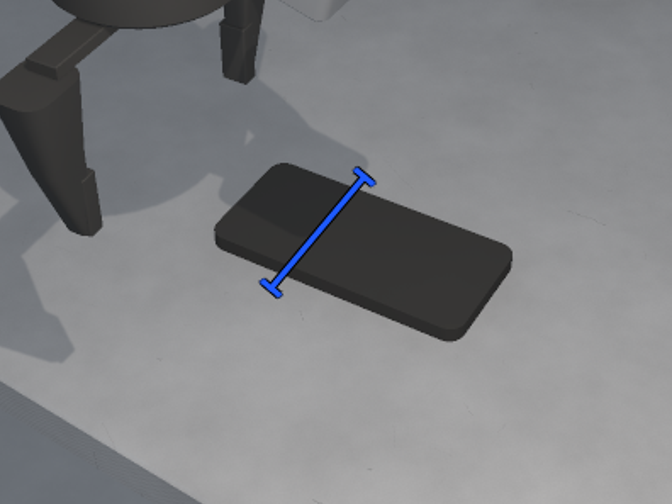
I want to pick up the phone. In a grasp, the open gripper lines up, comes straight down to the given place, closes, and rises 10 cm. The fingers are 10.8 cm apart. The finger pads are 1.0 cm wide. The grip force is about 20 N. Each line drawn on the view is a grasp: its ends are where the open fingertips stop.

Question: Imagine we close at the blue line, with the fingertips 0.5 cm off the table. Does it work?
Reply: Yes.
